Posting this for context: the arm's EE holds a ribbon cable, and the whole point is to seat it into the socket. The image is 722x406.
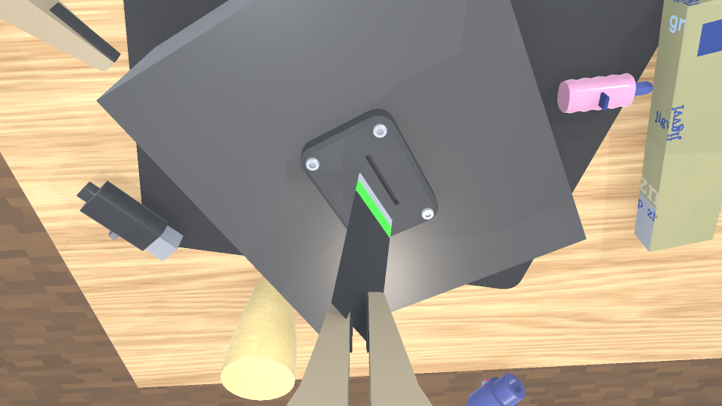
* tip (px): (376, 197)
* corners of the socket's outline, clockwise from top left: (365, 157), (369, 155), (399, 203), (395, 205)
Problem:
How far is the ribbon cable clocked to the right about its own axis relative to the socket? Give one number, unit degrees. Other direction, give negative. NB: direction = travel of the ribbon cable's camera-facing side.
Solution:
-1
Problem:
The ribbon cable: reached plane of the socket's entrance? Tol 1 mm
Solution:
no
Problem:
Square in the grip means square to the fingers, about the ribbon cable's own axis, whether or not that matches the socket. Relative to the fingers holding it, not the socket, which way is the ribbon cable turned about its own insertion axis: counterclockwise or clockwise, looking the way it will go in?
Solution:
Counterclockwise
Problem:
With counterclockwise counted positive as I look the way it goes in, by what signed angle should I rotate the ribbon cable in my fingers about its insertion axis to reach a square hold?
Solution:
-30°
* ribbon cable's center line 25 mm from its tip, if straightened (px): (380, 240)
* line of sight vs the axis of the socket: 34°
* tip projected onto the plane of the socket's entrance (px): (374, 181)
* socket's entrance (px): (382, 181)
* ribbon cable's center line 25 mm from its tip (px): (368, 245)
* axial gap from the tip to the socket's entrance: 11 mm
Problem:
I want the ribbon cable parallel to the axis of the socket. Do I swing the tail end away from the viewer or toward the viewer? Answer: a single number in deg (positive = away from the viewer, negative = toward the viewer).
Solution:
-4
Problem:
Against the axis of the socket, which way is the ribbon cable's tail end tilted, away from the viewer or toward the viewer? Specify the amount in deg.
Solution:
away, 4°
